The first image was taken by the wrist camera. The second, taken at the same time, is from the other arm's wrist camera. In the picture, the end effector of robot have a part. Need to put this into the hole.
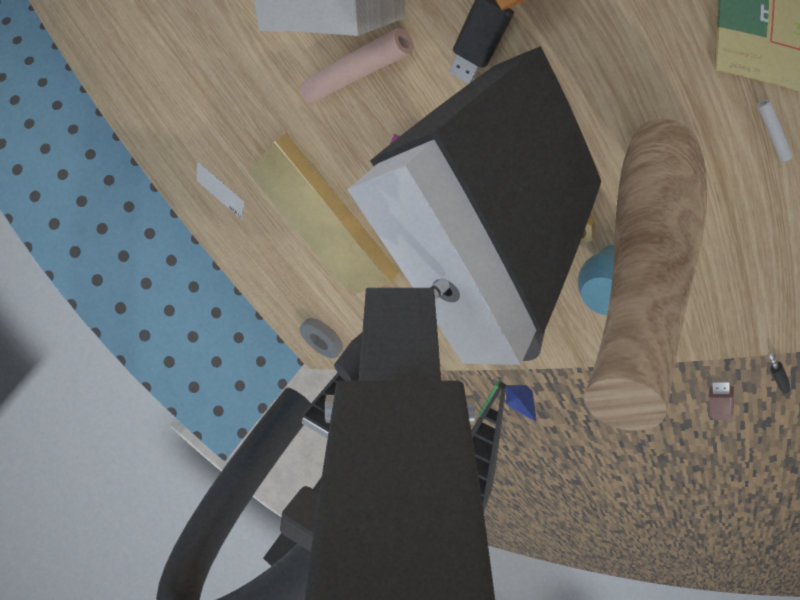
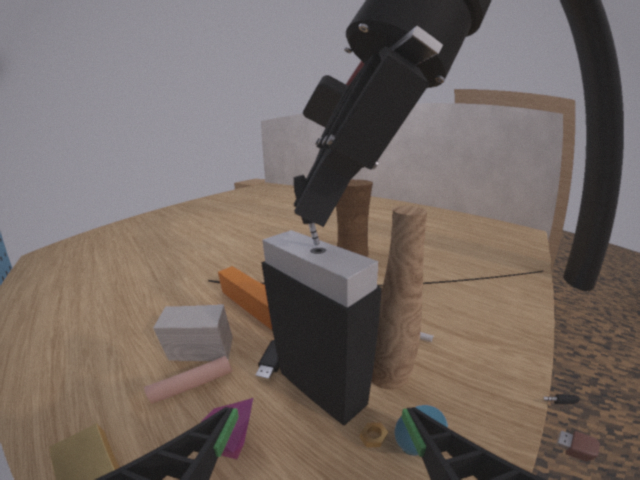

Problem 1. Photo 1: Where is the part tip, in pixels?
(445, 282)
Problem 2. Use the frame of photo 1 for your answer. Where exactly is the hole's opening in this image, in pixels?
(446, 290)
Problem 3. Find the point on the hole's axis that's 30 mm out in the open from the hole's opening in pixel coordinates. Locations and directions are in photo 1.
(391, 369)
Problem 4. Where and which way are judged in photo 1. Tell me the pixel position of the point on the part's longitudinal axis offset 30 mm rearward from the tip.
(368, 349)
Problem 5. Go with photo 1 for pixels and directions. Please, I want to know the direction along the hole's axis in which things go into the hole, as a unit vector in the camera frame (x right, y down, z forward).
[0.51, -0.66, 0.55]
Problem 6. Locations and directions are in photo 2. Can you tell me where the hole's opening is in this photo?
(318, 250)
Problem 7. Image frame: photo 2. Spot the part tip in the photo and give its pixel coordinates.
(317, 244)
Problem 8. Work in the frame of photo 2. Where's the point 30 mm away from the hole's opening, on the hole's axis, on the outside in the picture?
(315, 195)
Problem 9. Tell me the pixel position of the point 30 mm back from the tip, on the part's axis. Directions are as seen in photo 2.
(303, 192)
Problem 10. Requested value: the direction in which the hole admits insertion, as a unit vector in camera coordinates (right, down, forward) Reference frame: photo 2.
[0.04, 0.93, 0.37]
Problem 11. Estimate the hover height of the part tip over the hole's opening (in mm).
1 mm
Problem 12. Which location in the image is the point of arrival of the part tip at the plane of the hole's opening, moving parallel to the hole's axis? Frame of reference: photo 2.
(317, 247)
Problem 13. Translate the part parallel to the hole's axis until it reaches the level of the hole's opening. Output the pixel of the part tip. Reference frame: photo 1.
(447, 279)
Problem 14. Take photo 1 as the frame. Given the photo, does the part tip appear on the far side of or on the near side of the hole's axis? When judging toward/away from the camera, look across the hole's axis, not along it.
Near side
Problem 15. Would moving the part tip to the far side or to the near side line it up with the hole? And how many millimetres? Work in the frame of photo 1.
Far side, 5 mm
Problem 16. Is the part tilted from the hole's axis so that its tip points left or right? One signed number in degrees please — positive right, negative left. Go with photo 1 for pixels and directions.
11
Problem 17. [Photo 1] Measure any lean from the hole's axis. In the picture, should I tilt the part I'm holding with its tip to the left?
Yes
